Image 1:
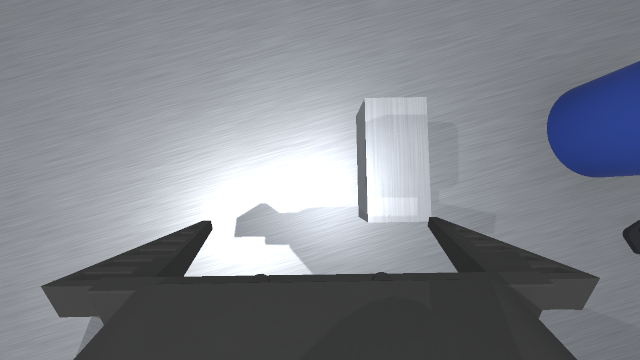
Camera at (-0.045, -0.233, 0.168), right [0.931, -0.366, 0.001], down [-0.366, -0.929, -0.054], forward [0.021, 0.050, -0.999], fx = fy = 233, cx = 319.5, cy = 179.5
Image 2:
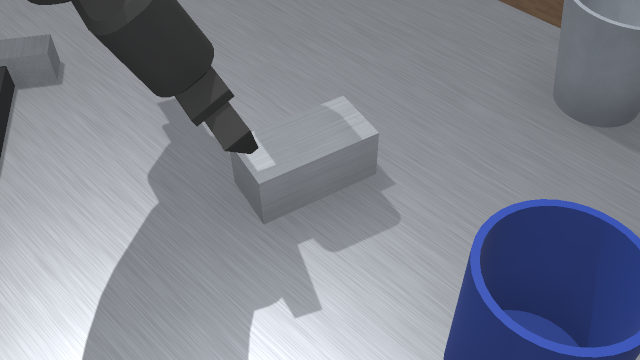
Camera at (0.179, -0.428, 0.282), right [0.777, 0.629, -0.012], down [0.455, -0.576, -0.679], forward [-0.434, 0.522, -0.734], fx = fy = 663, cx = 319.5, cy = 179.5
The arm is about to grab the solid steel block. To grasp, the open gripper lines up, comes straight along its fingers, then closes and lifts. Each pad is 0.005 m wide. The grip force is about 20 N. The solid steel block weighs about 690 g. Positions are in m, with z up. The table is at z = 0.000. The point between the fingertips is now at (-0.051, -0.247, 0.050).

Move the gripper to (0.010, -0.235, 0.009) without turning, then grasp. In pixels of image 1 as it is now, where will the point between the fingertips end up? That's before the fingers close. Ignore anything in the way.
(395, 165)

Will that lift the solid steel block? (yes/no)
yes

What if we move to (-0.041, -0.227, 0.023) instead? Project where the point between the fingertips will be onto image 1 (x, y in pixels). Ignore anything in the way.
(322, 181)

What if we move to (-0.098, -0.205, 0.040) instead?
(211, 180)

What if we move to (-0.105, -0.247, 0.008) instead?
(245, 244)

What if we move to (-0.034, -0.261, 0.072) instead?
(369, 246)

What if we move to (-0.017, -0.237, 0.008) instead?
(360, 183)
